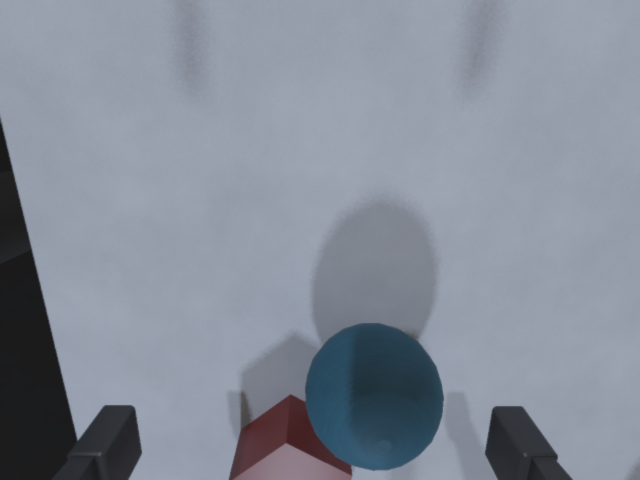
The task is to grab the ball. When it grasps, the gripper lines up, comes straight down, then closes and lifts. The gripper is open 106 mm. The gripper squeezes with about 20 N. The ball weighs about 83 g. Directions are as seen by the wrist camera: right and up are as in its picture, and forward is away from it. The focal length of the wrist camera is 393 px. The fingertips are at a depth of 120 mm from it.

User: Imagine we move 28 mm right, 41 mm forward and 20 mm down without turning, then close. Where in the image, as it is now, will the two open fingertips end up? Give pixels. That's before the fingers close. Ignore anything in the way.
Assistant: (254, 429) and (513, 430)

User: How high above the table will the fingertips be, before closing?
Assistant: 58 mm

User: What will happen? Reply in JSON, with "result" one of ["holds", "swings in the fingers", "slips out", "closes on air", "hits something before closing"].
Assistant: {"result": "slips out"}
